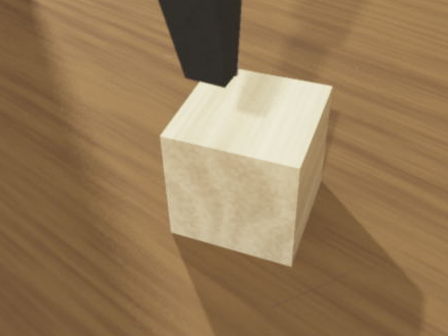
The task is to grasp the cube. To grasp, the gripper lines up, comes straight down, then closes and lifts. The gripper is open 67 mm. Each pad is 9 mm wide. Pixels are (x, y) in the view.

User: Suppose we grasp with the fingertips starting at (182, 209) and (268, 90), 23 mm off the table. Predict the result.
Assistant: It's held firmly, and lifts cleanly.
